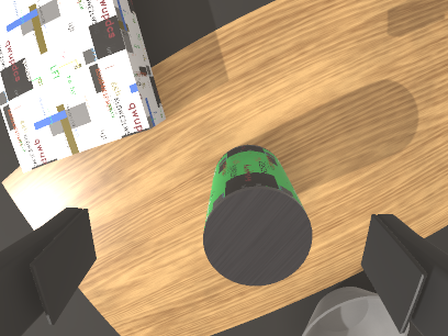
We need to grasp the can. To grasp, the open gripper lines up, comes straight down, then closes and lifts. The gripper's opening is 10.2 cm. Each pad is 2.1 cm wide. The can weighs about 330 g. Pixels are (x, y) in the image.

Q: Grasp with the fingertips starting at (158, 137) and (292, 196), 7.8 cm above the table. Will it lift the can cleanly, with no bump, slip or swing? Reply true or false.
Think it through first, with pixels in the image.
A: Way in: a finger hits the can at (309, 219).
Answer: false
